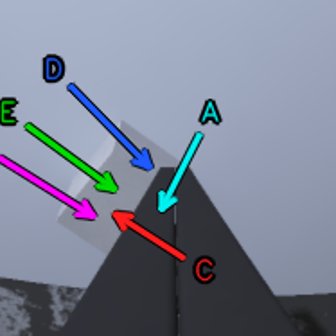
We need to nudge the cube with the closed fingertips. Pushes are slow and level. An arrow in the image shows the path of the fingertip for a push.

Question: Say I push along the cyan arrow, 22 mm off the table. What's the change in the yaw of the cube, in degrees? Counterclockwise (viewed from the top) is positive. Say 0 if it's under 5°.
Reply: -49
